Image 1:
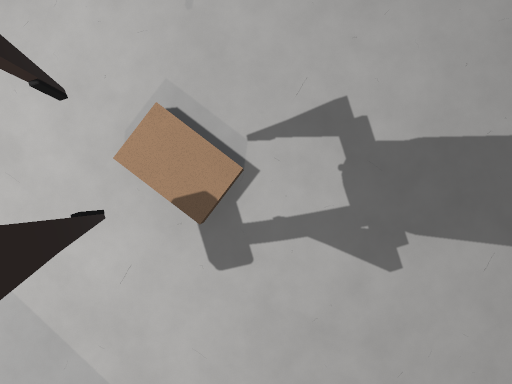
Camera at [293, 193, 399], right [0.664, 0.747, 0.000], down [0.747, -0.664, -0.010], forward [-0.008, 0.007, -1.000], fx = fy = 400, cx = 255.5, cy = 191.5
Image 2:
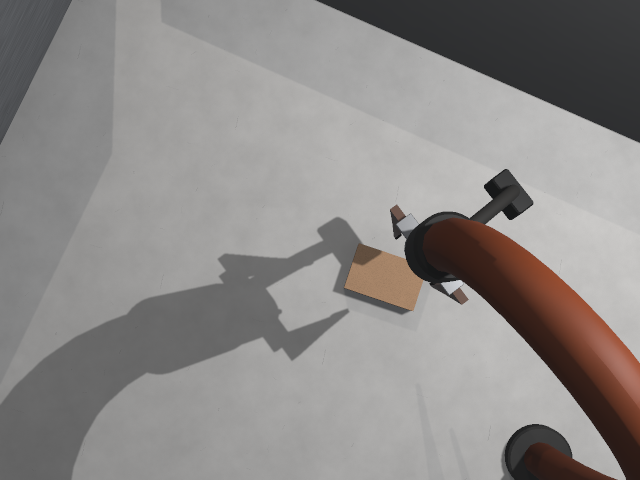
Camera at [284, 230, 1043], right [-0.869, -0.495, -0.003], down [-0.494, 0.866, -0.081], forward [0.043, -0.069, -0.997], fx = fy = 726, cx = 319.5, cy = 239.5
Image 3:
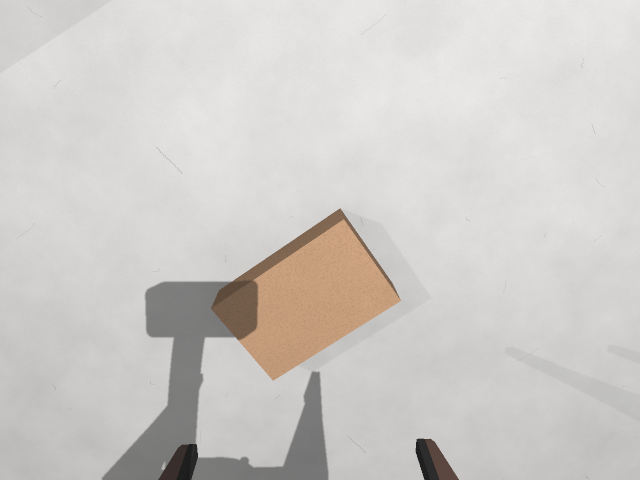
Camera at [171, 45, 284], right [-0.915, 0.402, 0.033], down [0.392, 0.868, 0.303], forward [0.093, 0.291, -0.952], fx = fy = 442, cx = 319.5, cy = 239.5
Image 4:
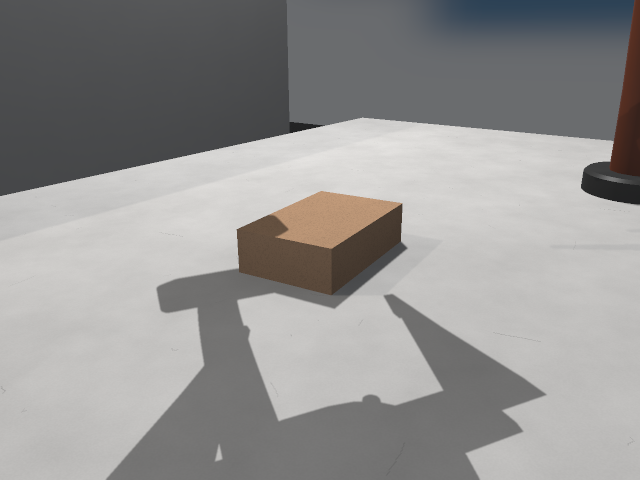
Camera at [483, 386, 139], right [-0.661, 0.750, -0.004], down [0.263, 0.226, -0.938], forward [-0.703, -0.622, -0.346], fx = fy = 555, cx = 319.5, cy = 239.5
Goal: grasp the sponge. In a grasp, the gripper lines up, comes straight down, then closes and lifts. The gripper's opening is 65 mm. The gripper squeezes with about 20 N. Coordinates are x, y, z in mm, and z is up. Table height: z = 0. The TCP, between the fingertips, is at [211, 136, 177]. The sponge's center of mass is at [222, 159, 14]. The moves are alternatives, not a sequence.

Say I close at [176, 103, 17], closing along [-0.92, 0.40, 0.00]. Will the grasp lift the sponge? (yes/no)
no

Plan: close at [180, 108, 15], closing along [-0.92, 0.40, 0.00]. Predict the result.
The fingers miss it, and close on air.

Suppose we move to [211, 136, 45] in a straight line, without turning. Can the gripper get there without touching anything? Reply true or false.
true

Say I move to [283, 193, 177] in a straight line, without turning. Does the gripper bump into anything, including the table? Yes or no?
No
